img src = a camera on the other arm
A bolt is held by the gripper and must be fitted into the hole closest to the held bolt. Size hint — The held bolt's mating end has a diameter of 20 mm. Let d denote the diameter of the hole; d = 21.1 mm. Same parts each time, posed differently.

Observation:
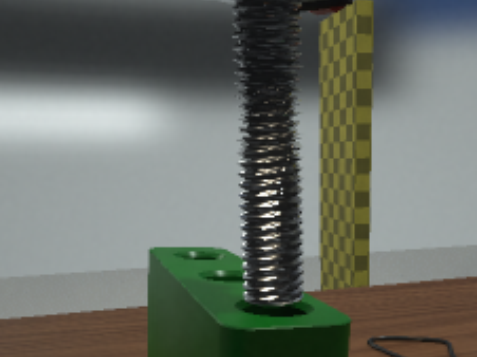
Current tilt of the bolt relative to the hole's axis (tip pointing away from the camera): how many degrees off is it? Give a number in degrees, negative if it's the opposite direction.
+6
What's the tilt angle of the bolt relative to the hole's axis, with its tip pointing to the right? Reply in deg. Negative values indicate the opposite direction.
+4
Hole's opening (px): (274, 306)

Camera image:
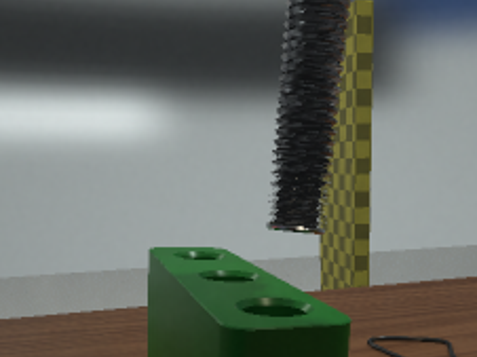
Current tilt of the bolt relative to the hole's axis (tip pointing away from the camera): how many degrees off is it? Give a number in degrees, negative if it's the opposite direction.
-4
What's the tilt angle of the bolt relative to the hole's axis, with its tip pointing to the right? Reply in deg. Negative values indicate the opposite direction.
-3
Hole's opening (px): (274, 306)

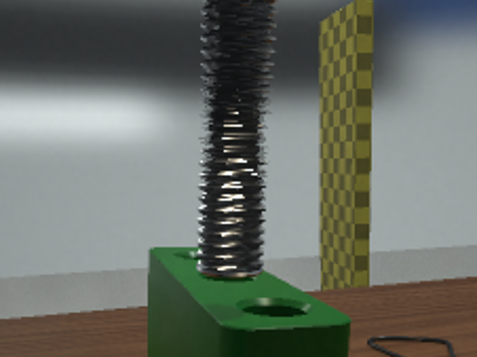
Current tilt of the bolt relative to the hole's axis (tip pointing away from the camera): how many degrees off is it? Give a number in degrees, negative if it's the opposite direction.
+4
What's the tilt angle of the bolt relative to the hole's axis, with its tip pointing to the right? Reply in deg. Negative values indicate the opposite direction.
0
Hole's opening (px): (274, 306)

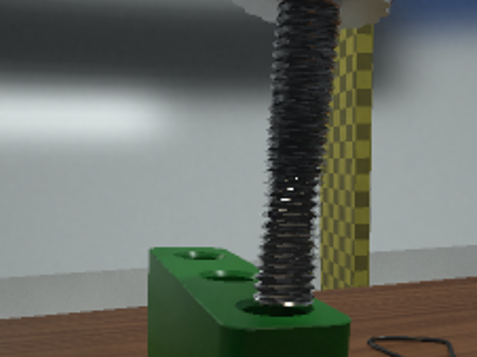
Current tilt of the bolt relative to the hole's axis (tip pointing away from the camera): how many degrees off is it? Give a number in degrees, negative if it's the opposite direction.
-3
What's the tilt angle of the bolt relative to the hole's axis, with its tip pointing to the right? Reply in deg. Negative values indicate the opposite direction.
-2
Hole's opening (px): (274, 306)

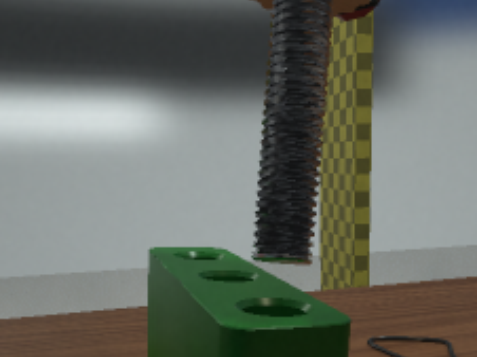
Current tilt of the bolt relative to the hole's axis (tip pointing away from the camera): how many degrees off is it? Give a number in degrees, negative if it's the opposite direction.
-13
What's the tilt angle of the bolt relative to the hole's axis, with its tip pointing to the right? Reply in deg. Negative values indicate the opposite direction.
-2
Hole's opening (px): (274, 306)

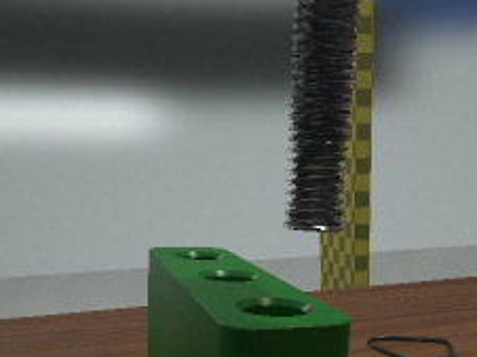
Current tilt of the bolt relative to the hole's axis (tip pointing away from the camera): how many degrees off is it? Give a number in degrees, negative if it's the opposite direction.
0
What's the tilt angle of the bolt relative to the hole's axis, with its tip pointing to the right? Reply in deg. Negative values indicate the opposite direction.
0
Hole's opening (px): (274, 306)

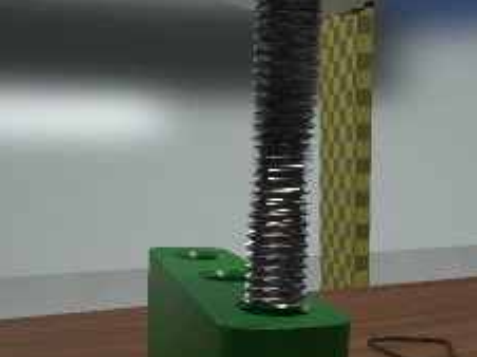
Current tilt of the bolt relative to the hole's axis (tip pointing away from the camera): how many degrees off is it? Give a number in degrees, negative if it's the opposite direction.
0
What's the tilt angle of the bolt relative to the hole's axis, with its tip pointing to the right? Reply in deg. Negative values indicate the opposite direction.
0
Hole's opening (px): (274, 306)

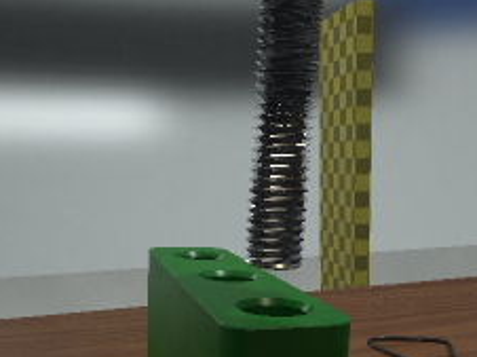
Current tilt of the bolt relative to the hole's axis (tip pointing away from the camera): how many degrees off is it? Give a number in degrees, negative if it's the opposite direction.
+4
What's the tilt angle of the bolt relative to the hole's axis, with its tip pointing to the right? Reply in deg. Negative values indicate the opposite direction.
-1
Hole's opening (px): (274, 306)
